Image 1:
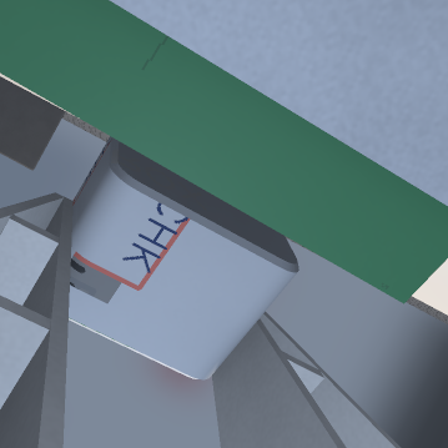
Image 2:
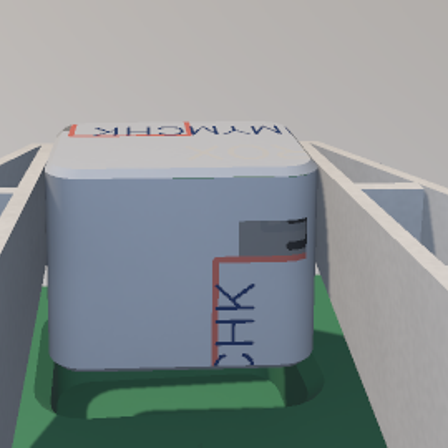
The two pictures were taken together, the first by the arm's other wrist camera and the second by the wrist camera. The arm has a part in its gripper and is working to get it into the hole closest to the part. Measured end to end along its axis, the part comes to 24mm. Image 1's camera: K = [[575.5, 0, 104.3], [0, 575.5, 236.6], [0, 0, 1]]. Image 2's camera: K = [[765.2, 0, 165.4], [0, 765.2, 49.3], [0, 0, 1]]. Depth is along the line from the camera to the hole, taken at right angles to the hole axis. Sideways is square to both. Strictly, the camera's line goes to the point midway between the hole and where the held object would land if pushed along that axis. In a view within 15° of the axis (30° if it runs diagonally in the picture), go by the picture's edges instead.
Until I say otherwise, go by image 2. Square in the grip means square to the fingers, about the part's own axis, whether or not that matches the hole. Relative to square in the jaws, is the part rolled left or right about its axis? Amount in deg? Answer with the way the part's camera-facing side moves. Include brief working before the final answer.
Across its leading end, its midline runs from (62, 326) to (292, 321)
Square in the fingers, that would run from (62, 326) to (292, 321)
So it's rolled about 0°
Answer: 0°
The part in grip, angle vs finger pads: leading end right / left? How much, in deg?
0°
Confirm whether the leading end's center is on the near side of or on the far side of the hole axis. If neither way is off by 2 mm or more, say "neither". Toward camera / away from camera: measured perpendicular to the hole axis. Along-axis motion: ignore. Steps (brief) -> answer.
Image 2: leading end at (177, 323), hole at (174, 349)
Image 1: leading end at (204, 192), hole at (223, 154)
Let g be the gap along the axis, d the offset away from image 2's camera, and s the offset to the right in image 2
s ≈ 0.4 mm
In image 2 it looks 3.2 mm out along the axis: 0.87 g + 0.5 d = 3.2
In image 1 it looks 6.2 mm out along the axis: 0.98 g - 0.18 d + 0.07 s = 6.2
Solving: g = 5.7 mm, d = -3.5 mm
Answer: Near side
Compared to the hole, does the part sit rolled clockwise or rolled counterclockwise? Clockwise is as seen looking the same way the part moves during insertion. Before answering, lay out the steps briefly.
Across its leading end, its midline runs from (62, 326) to (292, 321)
Matched to the hole, that would run from (61, 329) to (291, 318)
So it's rolled about 3° clockwise
Answer: Clockwise
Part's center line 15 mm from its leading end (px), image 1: (153, 265)
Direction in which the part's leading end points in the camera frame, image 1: [0.48, -0.77, -0.41]
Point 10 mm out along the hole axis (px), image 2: (174, 280)
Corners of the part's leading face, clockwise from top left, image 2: (69, 288), (277, 284), (311, 366), (53, 372)
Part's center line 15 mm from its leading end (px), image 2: (178, 213)
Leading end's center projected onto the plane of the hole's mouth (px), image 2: (177, 363)
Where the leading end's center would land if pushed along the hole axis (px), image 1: (225, 161)
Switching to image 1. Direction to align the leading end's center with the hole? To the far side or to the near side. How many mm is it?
3.4 mm to the far side
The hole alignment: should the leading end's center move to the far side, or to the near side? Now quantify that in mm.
3.4 mm to the far side
